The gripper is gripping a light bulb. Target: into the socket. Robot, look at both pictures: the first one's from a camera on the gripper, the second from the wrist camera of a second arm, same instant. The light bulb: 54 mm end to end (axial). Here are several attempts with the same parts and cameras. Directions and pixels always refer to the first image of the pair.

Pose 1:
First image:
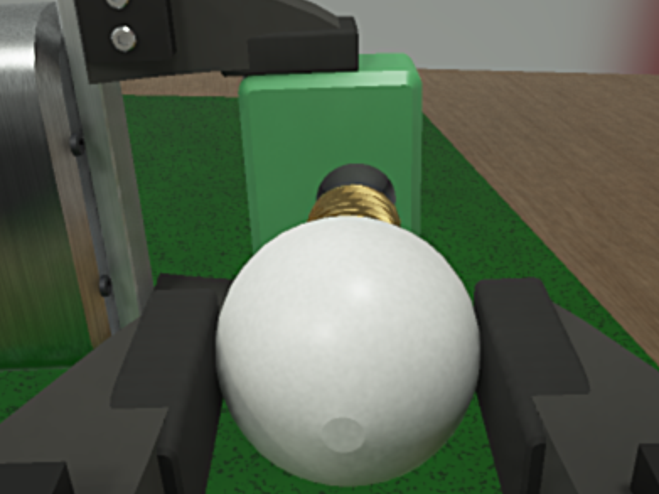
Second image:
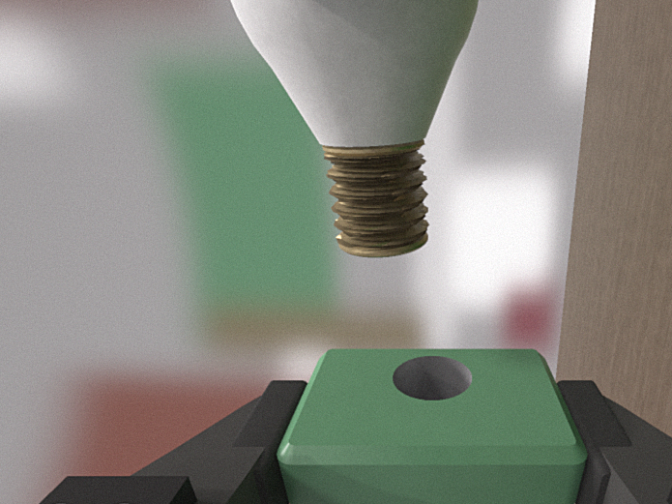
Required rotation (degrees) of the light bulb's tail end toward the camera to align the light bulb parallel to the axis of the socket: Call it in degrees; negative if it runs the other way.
-2
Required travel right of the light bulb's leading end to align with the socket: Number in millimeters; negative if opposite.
1
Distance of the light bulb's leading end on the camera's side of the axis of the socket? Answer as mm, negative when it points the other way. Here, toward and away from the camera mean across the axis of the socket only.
9
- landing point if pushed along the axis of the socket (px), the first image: (349, 163)

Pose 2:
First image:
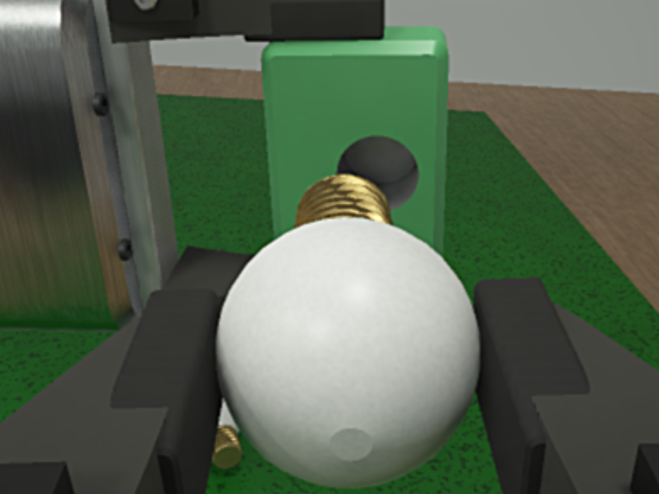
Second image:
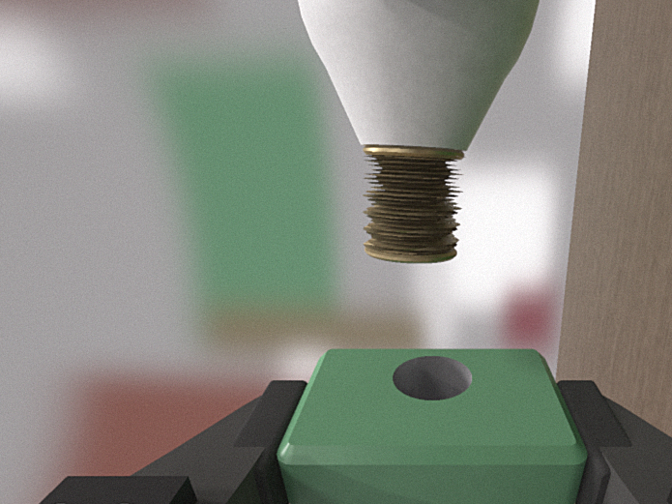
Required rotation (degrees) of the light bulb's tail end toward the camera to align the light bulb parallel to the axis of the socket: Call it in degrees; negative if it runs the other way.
2
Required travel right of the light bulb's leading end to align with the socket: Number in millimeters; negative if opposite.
5
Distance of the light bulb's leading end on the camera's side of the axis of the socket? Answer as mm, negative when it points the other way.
3
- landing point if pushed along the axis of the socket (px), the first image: (356, 158)

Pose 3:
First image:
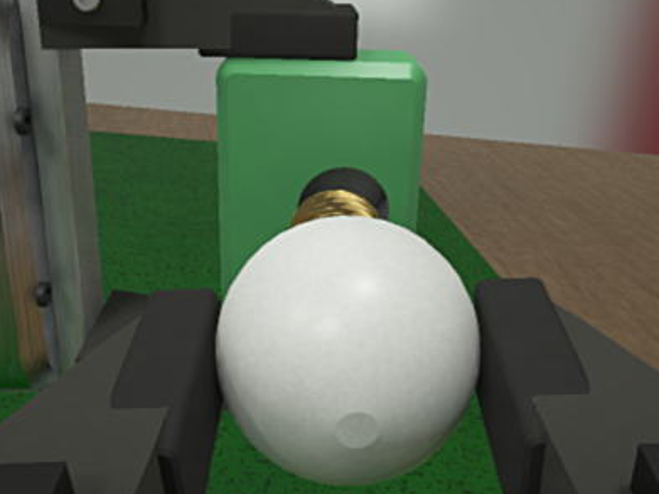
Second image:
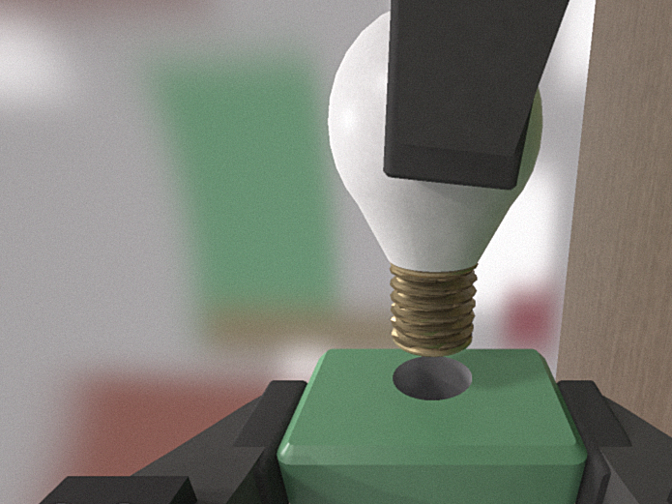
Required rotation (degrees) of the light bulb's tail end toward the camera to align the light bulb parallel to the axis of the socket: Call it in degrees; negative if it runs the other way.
1
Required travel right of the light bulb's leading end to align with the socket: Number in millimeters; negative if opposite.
2
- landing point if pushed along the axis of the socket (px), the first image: (334, 211)

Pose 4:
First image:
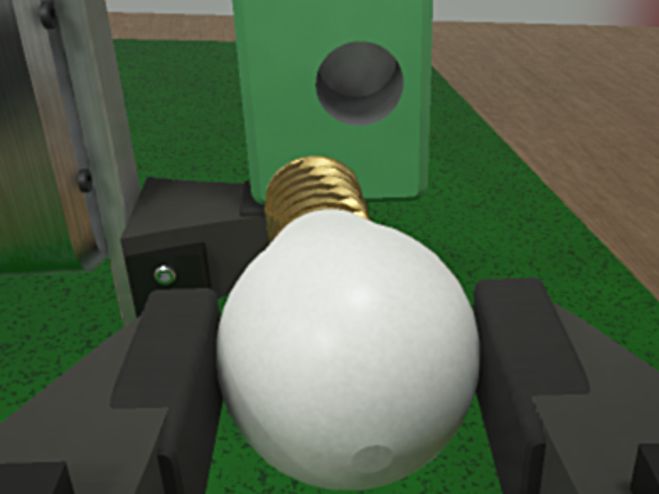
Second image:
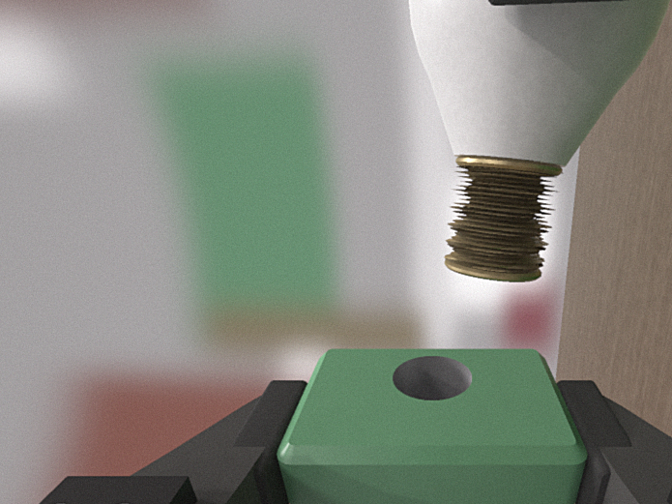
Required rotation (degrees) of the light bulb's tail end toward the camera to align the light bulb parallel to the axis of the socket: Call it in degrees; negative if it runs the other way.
6
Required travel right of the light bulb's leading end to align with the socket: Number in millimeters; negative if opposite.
9
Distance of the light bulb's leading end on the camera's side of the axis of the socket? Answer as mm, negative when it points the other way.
-10
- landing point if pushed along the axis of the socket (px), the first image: (314, 133)

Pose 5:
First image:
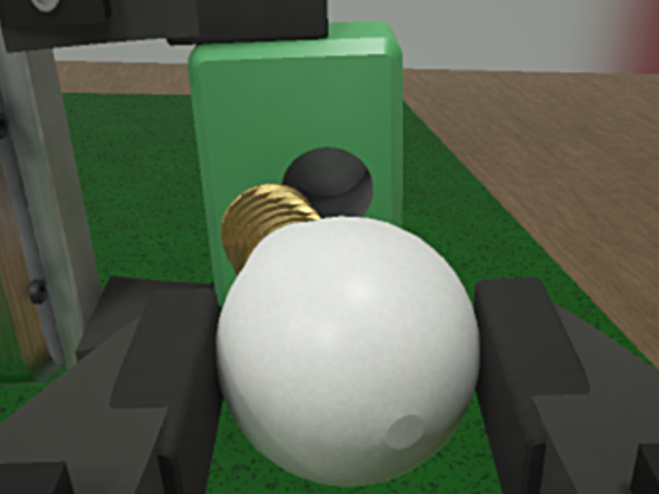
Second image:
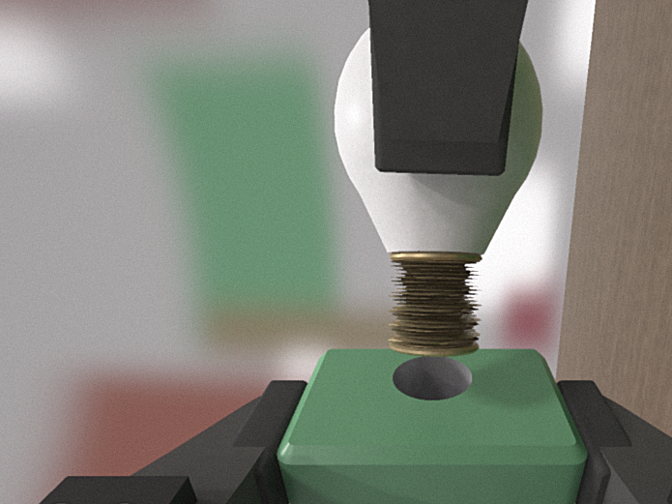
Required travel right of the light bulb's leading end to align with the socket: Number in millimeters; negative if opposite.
11
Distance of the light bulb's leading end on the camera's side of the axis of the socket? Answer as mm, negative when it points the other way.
-2
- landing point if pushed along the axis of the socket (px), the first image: (270, 194)

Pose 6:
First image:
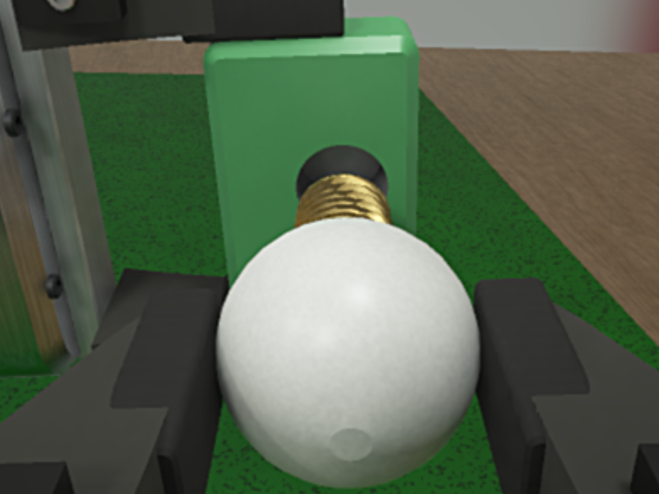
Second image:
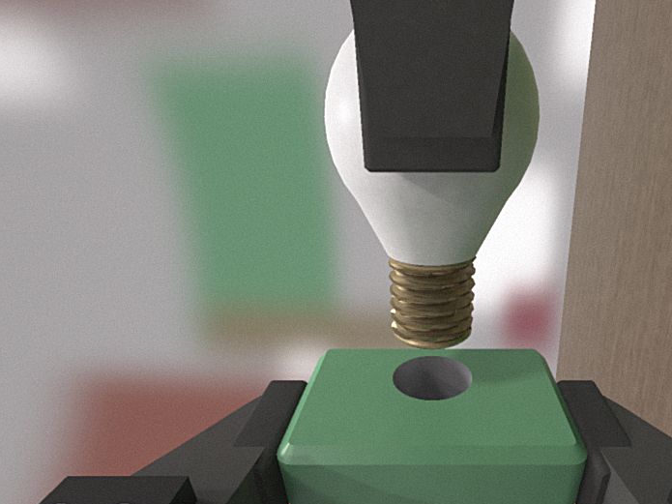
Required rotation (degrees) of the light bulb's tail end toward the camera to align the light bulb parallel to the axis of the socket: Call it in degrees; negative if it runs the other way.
0
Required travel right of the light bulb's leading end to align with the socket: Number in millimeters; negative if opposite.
0
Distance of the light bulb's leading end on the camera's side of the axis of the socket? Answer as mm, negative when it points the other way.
0
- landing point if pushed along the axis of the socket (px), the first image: (342, 187)
